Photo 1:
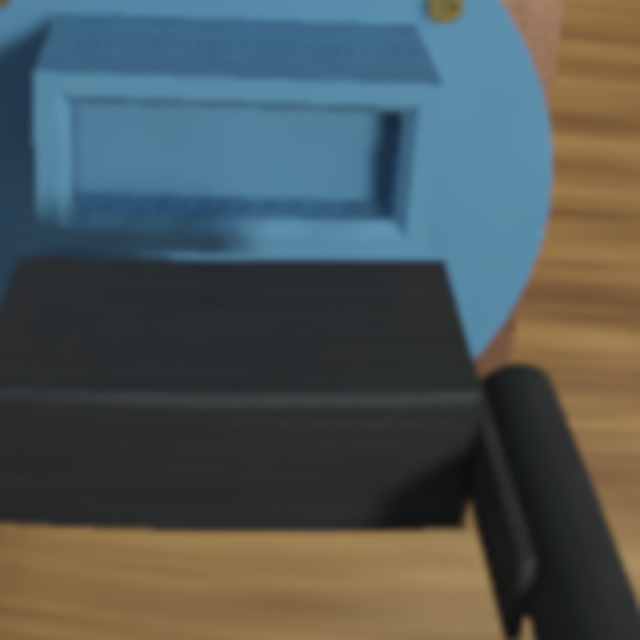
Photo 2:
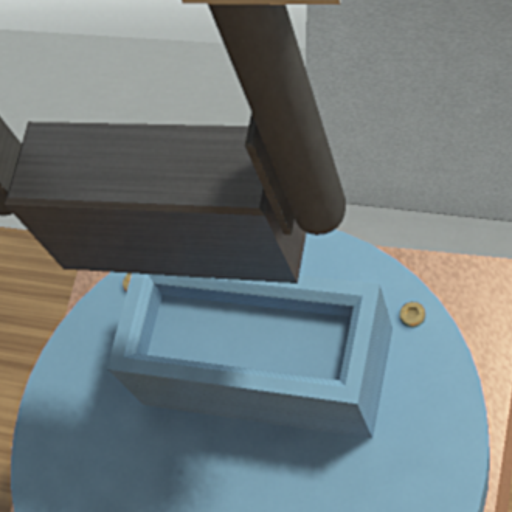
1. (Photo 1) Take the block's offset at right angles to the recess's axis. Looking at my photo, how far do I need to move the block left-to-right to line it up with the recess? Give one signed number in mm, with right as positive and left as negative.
+0.9 mm

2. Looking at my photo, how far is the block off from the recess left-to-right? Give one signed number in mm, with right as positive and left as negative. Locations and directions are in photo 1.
-0.9 mm

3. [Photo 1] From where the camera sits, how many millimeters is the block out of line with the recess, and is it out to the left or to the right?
0.9 mm, to the left

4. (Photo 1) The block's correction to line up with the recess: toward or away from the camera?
Away

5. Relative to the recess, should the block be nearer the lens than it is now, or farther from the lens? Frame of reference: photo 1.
Farther

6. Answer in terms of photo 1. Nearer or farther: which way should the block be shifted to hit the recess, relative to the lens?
Farther

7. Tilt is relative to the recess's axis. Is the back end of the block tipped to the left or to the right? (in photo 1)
left

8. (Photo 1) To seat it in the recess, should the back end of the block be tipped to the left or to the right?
right

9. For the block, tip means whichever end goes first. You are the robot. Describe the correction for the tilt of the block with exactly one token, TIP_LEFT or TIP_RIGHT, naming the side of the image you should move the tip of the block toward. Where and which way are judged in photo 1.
TIP_LEFT

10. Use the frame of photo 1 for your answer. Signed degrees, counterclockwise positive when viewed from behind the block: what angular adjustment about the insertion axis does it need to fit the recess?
-2.2

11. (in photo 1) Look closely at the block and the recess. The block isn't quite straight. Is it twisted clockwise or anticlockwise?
anticlockwise

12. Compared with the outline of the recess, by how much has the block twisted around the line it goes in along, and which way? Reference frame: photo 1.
Anticlockwise, 2.2°.
